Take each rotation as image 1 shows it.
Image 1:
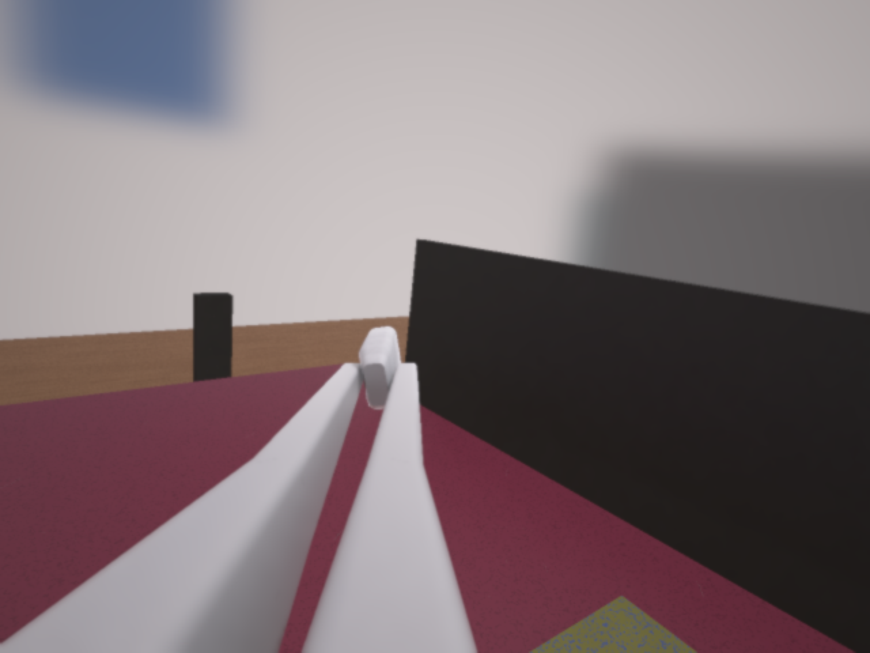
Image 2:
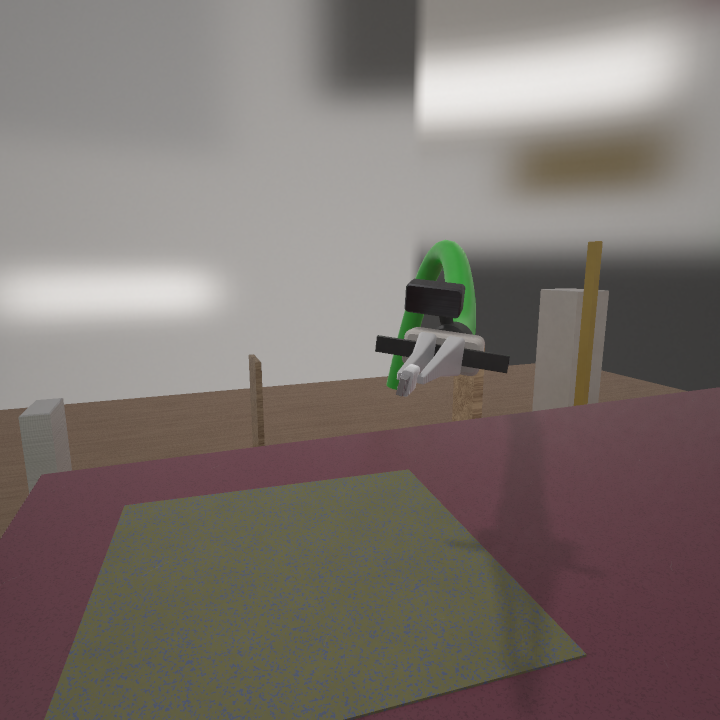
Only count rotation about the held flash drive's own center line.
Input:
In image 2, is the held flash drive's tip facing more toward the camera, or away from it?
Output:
Toward

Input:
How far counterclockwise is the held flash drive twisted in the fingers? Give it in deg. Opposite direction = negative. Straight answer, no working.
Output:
8
